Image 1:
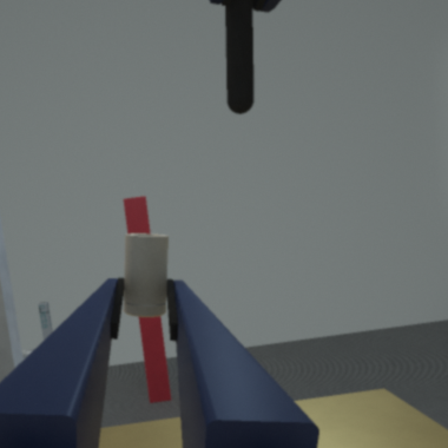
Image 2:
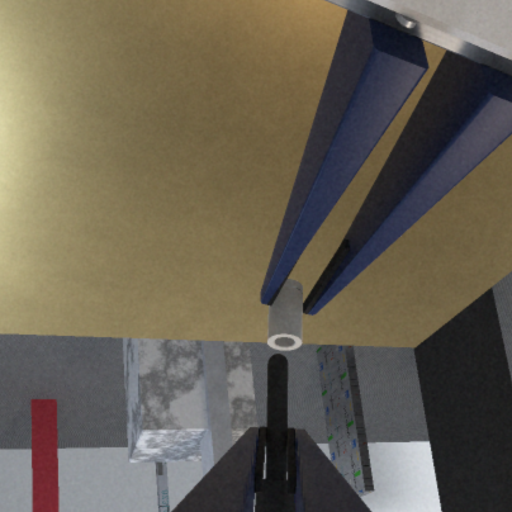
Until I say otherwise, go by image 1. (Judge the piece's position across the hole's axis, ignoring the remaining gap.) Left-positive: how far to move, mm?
22 mm
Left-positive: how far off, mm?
-22 mm
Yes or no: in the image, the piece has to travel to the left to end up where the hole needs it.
Yes
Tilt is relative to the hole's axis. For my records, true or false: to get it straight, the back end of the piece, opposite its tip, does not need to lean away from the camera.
True
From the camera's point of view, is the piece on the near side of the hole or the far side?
The near side.
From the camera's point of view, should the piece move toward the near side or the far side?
Toward the far side.
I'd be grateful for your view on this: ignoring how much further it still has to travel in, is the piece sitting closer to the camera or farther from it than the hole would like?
closer
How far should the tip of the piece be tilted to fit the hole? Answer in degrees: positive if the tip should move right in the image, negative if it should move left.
-3.7°
